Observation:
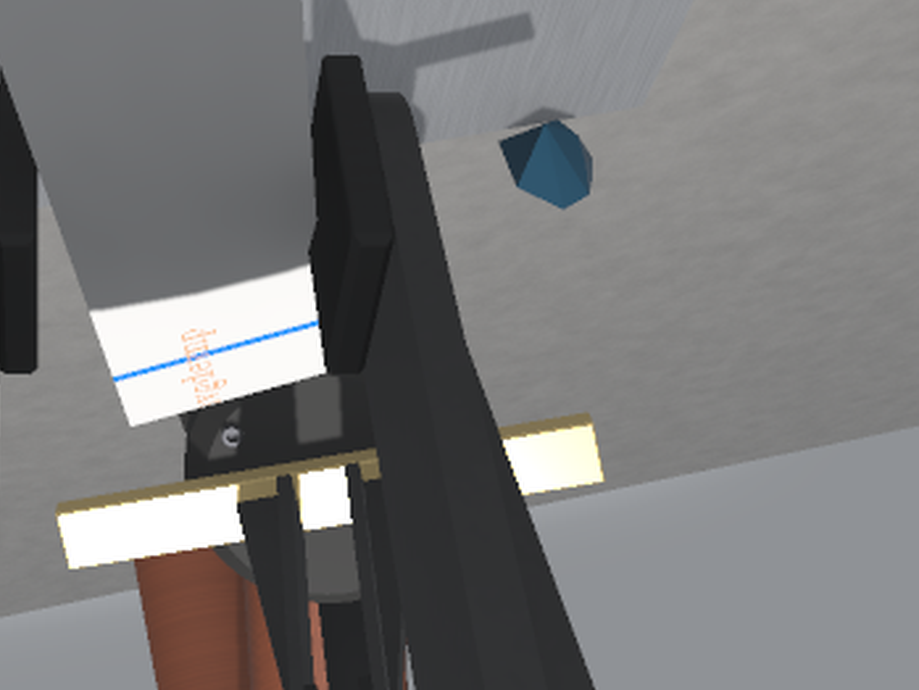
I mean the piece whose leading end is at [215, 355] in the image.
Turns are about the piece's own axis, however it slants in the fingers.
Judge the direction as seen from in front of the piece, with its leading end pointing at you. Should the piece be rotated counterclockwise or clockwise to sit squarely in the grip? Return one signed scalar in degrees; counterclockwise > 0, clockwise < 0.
13
